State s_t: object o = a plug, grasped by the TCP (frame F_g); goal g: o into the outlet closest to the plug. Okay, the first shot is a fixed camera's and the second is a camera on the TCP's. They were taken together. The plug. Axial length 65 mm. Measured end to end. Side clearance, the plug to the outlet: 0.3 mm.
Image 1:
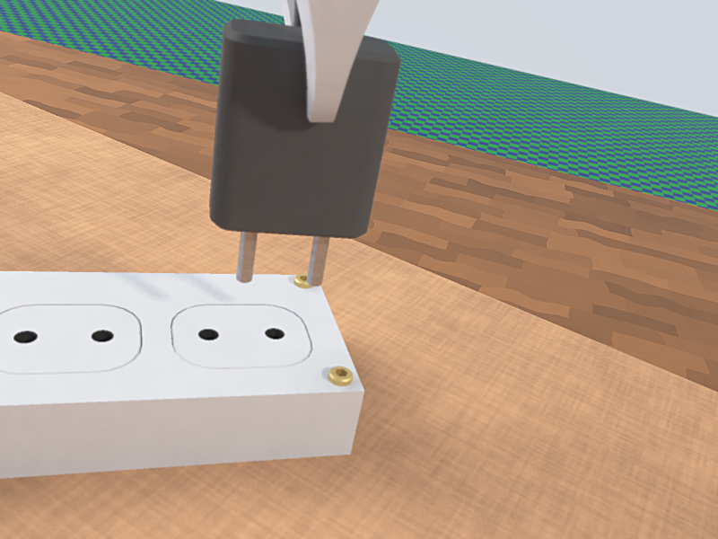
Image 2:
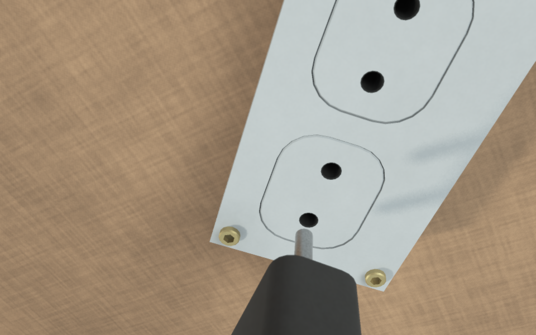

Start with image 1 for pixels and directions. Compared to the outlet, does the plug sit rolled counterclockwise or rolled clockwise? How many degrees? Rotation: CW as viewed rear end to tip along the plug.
Clockwise, 4 deg

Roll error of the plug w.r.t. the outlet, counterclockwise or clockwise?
Clockwise
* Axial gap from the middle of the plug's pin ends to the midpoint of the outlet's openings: 21 mm

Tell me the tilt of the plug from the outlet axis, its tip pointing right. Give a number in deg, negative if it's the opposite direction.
0
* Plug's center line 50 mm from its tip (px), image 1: [304, 101]
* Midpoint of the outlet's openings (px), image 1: [242, 334]
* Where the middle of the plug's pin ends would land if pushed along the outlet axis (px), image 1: [270, 345]
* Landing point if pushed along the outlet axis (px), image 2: [293, 209]
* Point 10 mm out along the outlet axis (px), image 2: [319, 218]
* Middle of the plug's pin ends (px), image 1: [279, 281]

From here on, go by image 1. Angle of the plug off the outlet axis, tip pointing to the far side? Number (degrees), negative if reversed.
0

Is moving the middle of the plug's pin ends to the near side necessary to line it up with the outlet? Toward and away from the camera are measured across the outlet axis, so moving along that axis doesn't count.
No

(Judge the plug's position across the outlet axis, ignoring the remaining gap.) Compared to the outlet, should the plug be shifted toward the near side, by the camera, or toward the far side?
Toward the far side, 4 mm.
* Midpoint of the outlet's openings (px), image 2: [319, 196]
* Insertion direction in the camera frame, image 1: [-0.17, 0.87, 0.47]
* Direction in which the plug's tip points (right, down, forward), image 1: [-0.17, 0.87, 0.47]
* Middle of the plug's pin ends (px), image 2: [289, 259]
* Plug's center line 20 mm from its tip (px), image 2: [285, 321]

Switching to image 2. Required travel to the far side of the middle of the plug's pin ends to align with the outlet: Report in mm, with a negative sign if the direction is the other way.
-5

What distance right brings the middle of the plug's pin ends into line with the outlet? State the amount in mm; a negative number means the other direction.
+8

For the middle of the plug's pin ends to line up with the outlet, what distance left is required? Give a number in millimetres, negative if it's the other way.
-8
